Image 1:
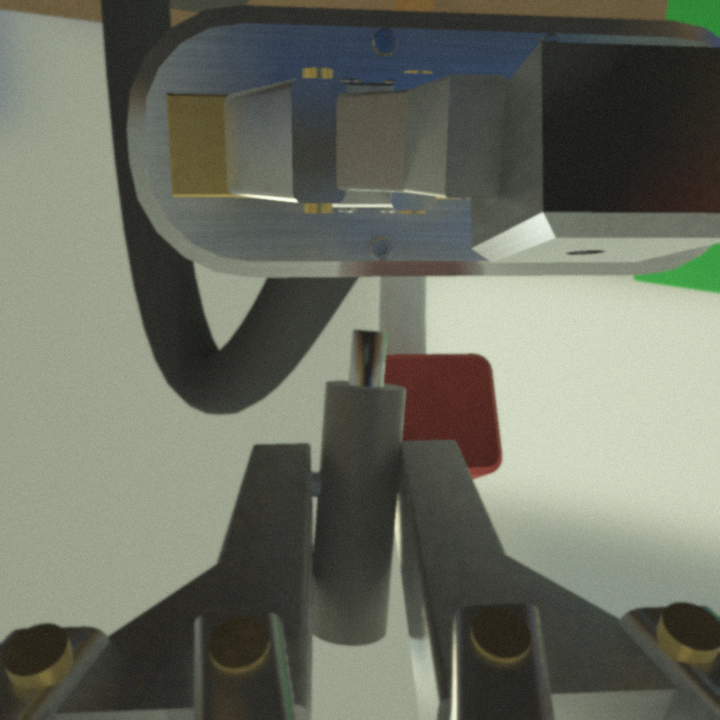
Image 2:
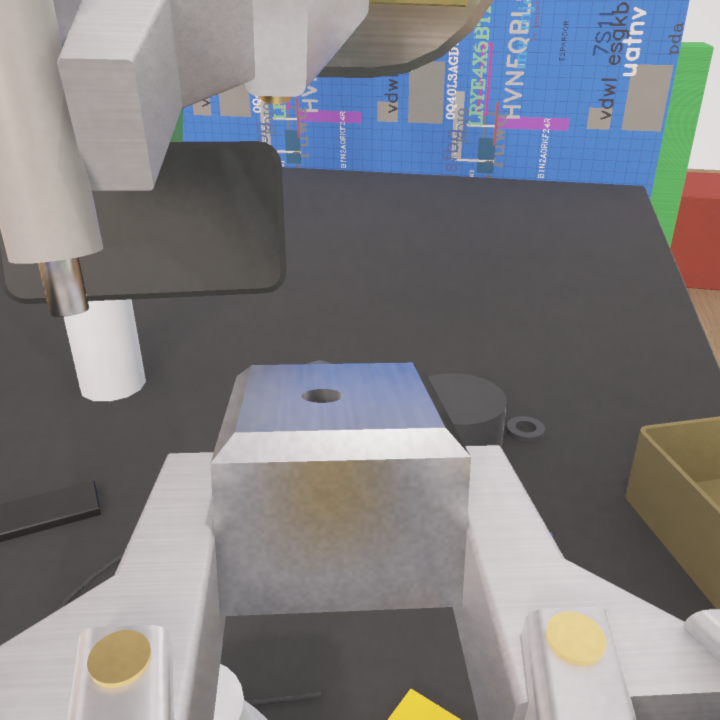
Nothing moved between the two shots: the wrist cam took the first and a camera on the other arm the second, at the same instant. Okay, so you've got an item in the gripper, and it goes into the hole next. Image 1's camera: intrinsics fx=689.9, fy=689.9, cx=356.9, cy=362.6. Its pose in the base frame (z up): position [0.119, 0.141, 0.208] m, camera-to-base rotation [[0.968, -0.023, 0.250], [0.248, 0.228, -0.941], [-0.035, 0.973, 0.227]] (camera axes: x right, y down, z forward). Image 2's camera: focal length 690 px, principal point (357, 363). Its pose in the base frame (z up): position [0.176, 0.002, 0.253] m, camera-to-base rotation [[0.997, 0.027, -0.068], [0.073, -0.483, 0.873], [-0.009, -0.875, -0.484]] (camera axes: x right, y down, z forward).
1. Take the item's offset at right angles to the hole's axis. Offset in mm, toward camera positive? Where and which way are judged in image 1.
10 mm
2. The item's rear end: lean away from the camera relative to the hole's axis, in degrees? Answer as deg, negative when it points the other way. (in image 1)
1
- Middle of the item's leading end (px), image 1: (369, 330)
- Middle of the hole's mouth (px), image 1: (585, 252)
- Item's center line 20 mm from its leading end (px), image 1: (356, 503)
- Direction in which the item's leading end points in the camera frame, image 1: [0.07, -1.00, -0.06]
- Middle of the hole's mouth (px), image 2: (322, 395)
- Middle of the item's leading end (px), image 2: (70, 312)
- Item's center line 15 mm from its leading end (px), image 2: (37, 166)
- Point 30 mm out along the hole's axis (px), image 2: (319, 104)
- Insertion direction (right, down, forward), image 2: [-0.01, 0.96, 0.29]
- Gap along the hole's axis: 9 mm
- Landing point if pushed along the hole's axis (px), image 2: (79, 392)
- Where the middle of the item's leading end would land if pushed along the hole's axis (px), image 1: (368, 250)
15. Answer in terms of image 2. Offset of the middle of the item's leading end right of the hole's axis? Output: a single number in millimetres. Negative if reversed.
-26
